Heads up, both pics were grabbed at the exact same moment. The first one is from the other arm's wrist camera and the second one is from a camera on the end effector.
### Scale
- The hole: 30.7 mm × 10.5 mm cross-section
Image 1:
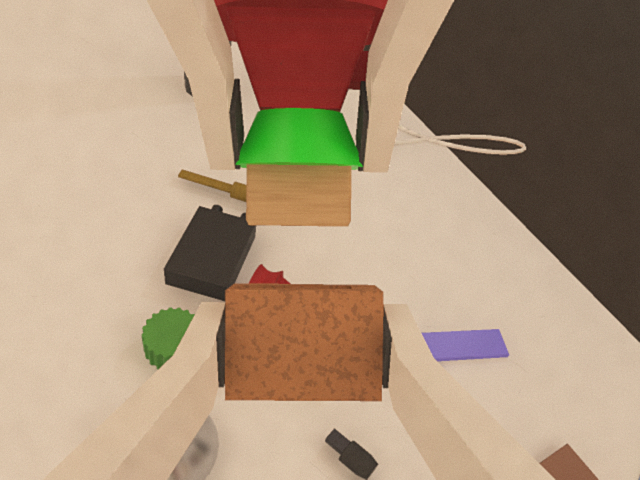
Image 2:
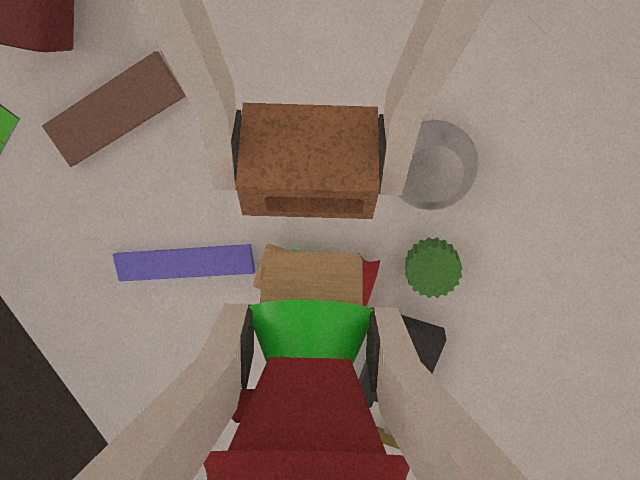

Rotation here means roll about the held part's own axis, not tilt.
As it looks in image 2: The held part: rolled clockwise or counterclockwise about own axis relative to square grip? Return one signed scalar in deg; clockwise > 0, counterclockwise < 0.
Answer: 0
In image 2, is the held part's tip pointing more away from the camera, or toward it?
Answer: Away
